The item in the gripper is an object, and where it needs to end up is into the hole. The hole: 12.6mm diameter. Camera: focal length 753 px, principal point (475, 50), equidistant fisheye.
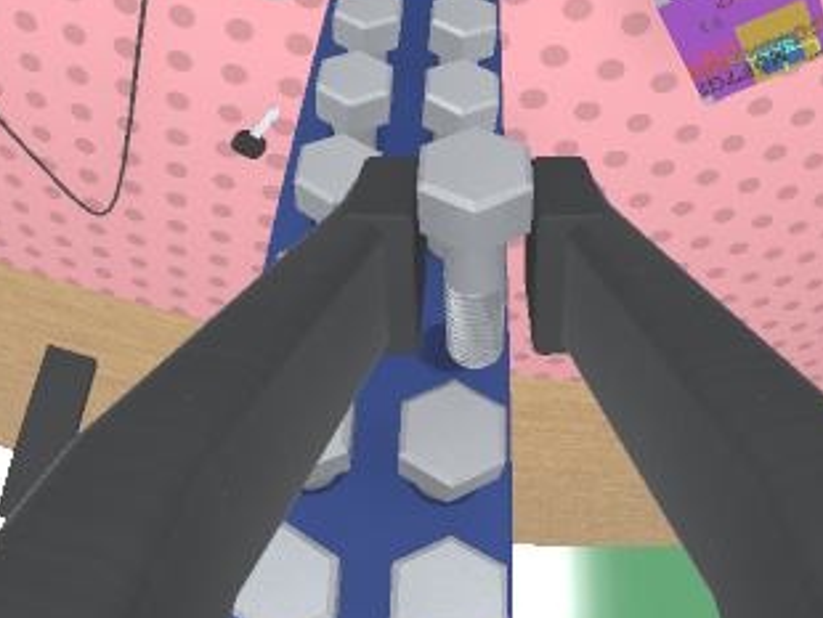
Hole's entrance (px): (448, 342)
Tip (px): (475, 347)
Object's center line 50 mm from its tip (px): (475, 175)
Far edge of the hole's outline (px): (453, 319)
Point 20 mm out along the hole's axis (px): (455, 297)
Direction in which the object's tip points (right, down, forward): [0.00, 0.84, 0.54]
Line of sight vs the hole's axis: 28.0°
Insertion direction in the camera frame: [-0.10, 0.76, 0.64]
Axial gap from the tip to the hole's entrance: 7.5 mm
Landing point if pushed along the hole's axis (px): (471, 362)
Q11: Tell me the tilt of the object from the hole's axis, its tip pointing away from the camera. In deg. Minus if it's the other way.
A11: -6.4
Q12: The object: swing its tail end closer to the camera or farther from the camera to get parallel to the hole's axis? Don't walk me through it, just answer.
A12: Closer
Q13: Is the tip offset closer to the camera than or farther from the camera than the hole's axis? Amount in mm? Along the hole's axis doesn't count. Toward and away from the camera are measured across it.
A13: Closer, 3.8 mm
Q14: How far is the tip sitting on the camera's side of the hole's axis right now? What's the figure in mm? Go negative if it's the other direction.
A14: 3.8
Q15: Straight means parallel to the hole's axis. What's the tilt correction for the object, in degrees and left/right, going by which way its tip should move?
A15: 6.9° left
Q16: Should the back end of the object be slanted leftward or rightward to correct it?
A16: It should be slanted rightward.
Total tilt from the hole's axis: 9.4°
